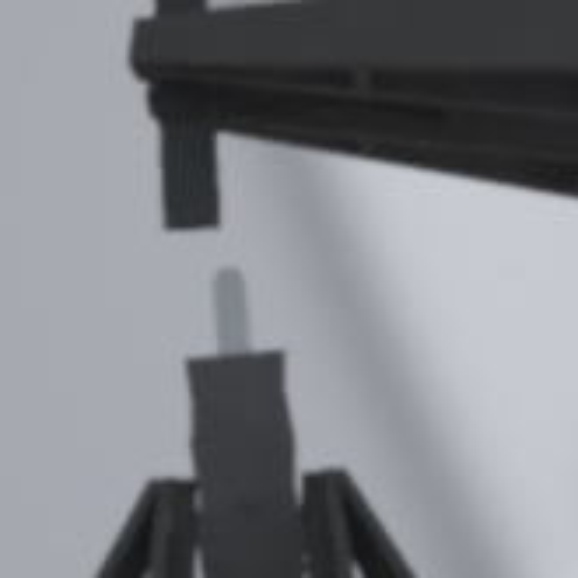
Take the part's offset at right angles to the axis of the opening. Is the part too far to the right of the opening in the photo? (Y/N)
Y

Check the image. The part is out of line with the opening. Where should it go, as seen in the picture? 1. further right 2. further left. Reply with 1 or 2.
2

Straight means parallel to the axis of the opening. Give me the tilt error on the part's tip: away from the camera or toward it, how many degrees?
Away from the camera, 6.3°
